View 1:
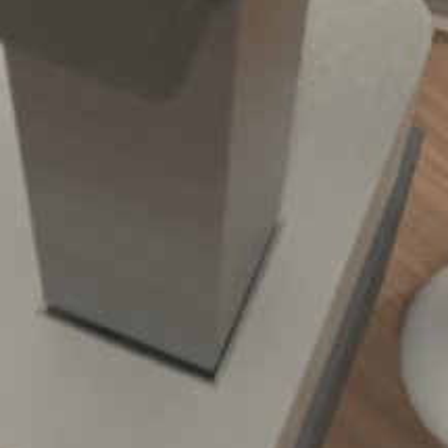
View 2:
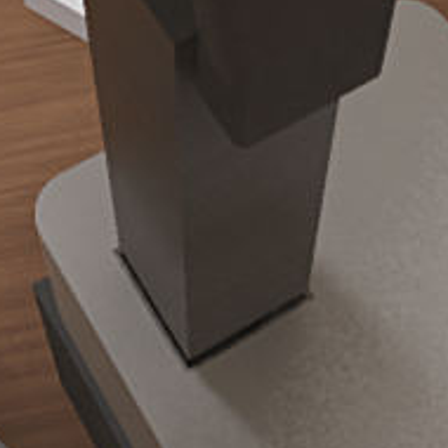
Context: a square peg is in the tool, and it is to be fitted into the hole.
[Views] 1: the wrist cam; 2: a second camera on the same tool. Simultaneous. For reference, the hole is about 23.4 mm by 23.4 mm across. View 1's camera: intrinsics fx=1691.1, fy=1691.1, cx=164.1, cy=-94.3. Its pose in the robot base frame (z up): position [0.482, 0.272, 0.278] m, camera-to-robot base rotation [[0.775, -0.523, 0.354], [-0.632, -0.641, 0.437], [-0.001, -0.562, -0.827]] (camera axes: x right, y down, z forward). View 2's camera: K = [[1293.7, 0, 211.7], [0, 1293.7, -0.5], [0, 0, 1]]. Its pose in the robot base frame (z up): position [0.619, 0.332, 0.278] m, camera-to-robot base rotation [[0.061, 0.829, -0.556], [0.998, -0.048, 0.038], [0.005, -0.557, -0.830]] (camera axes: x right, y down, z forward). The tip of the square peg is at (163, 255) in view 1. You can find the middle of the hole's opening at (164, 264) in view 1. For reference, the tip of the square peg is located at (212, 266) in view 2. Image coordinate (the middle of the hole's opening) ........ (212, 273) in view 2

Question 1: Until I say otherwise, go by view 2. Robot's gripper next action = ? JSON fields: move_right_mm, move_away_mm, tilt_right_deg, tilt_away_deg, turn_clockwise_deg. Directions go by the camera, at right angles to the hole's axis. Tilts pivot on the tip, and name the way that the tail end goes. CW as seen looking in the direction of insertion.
{"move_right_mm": 0.0, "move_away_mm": 0.0, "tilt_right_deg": 0, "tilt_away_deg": 0, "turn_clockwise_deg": 0}
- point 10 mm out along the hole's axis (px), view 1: (163, 233)
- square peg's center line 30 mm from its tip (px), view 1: (163, 153)
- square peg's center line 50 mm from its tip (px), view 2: (212, 124)
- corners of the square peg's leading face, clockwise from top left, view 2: (118, 245), (234, 181), (308, 289), (188, 360)
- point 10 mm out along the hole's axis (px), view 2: (212, 250)
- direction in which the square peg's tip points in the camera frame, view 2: [0.00, 0.56, 0.83]
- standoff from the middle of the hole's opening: 3 mm
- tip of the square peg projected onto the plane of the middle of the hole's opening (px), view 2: (212, 273)
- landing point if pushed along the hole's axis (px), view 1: (164, 264)
